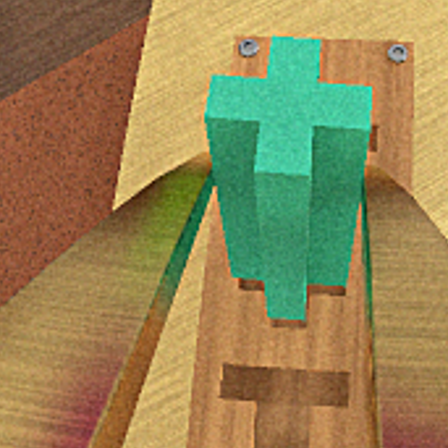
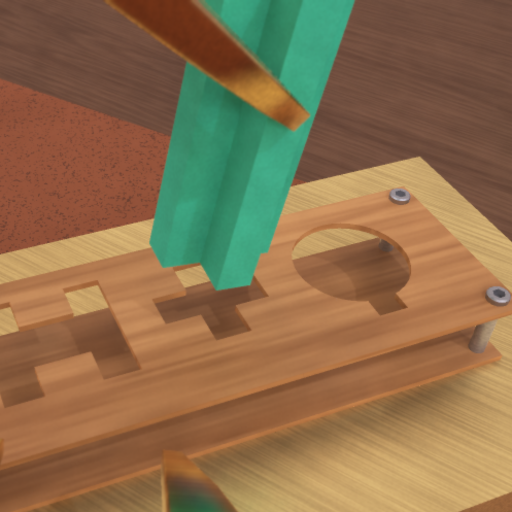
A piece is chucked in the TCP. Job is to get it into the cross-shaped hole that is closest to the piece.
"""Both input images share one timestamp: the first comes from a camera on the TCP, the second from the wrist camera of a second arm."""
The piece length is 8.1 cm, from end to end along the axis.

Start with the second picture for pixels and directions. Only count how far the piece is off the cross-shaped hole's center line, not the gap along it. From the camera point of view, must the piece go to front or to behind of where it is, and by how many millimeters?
To behind, 2.1 mm
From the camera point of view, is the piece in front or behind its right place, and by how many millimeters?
In front, 2.1 mm
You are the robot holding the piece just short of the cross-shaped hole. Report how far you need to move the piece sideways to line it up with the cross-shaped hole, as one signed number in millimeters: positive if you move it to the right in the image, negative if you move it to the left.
+1.5 mm
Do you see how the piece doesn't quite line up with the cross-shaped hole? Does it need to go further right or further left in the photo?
It needs to go further right.
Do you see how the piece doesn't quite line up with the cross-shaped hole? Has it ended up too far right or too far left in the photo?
It's ended up too far left.
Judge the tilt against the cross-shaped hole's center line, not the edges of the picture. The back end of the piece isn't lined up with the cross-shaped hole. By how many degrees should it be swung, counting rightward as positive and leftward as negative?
-9°
